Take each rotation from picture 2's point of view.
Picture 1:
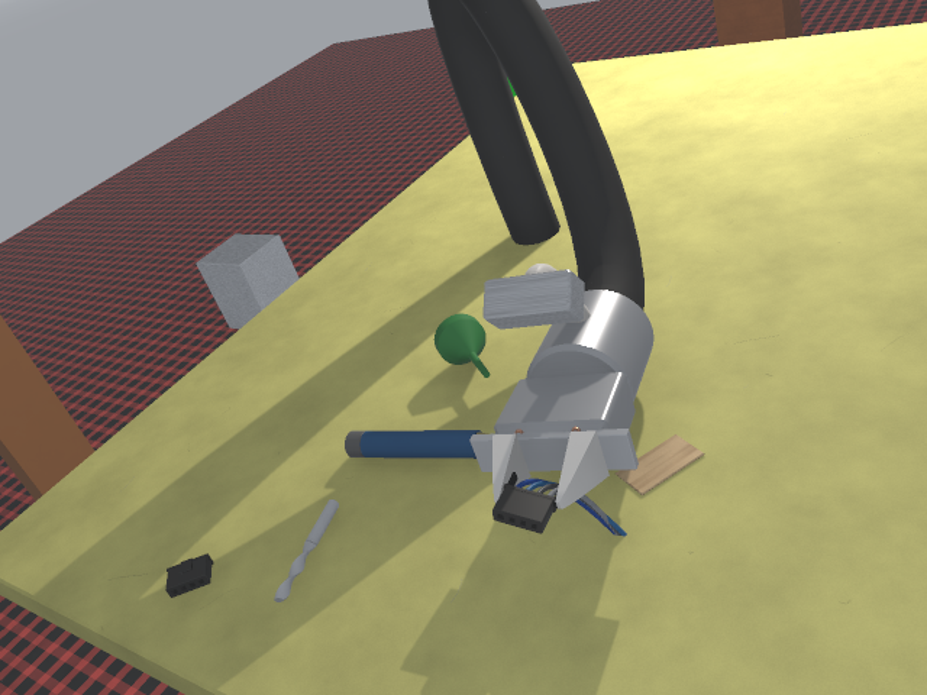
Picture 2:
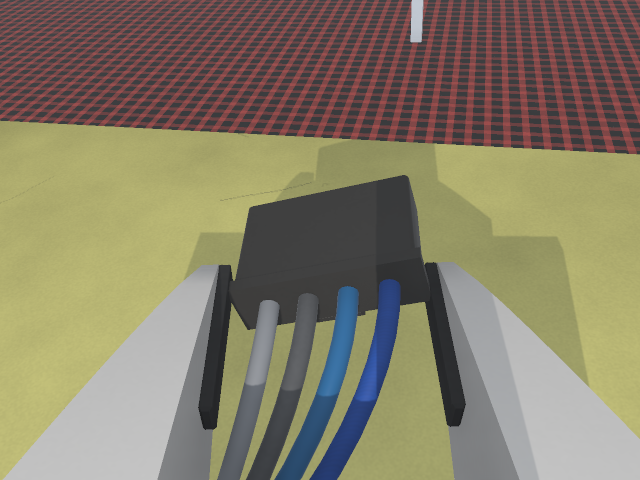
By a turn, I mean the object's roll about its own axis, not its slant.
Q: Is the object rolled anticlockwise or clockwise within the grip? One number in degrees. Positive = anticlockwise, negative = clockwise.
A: 17
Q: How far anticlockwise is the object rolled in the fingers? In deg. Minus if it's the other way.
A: 17
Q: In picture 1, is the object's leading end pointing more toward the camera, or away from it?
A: toward
